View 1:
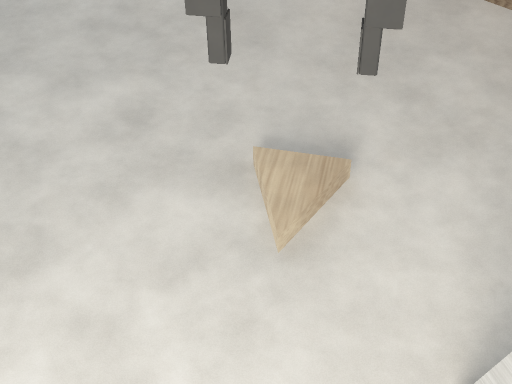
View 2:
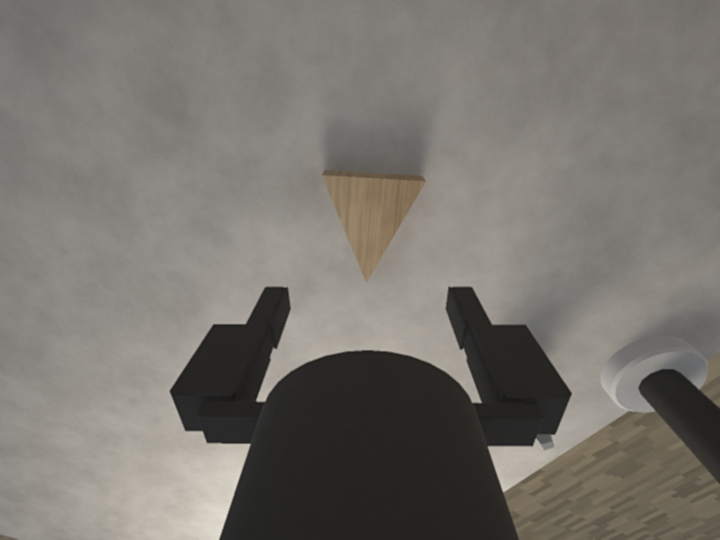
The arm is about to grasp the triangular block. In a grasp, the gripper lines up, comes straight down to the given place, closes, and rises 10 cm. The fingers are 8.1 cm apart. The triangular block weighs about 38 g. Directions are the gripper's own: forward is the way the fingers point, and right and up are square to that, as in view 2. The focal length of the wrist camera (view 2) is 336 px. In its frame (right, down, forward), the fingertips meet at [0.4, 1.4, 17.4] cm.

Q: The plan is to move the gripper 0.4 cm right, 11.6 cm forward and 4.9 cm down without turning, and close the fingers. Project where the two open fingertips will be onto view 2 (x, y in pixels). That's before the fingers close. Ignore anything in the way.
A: [326, 273] and [417, 273]

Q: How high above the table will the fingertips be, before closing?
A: 0.6 cm

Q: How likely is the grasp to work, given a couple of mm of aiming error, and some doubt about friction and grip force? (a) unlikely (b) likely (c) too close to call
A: c

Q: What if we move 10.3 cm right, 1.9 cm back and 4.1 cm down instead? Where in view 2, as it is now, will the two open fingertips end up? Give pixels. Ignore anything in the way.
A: [487, 384] and [646, 385]

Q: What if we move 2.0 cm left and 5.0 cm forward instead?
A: [273, 256] and [398, 255]

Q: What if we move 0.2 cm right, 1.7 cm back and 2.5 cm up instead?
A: [279, 270] and [465, 270]

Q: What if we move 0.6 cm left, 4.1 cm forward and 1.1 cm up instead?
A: [290, 245] and [424, 245]

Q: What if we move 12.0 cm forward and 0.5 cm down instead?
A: [319, 224] and [416, 224]

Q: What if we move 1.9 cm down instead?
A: [293, 326] and [442, 326]

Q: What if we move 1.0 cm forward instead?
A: [293, 287] and [442, 287]

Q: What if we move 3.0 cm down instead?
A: [295, 343] and [440, 343]
